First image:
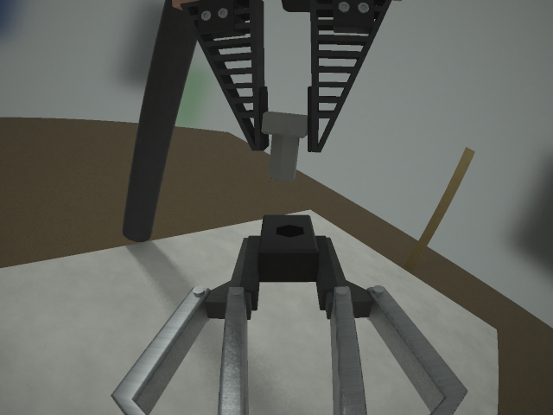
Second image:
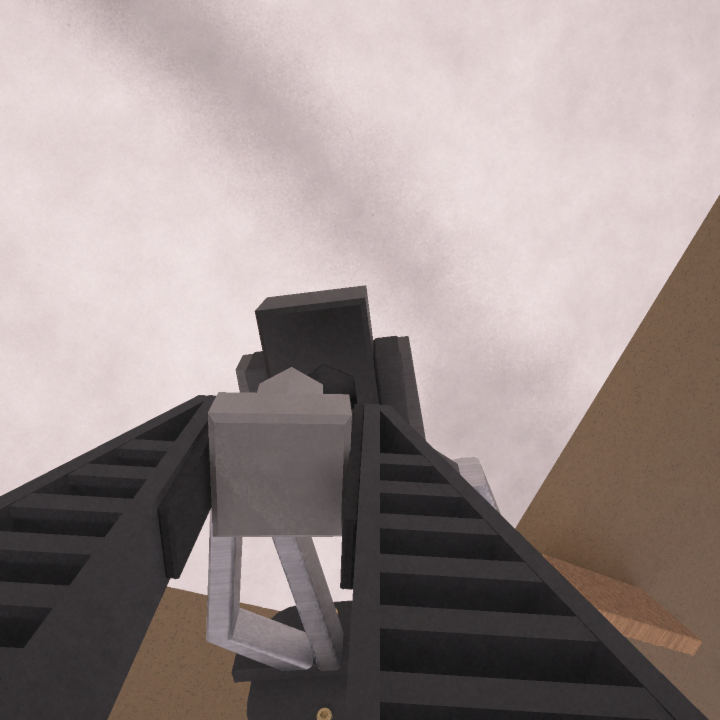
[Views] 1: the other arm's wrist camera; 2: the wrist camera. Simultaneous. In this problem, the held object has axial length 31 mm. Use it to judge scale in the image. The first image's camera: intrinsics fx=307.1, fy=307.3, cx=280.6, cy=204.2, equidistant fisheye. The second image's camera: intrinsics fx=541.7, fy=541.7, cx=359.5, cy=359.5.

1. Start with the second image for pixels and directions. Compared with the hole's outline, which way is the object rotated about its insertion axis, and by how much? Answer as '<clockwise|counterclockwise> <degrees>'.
clockwise 10

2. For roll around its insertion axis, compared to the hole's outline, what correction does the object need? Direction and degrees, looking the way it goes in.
Counterclockwise 10°

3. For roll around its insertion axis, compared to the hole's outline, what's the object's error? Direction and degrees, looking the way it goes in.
Clockwise 10°

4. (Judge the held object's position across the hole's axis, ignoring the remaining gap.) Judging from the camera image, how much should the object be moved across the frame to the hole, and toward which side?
7.2 mm toward the right

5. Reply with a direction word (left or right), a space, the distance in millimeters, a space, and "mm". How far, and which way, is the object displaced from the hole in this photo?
left 7.2 mm

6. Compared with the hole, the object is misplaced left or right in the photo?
Left

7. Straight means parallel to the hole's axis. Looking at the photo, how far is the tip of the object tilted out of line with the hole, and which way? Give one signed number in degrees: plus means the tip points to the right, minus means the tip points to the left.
-5°

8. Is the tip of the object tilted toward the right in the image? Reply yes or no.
no

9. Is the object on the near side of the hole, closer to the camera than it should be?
Yes

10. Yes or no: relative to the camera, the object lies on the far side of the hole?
No

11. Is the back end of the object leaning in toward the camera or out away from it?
toward

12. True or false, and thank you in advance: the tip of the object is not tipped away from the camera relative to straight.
False
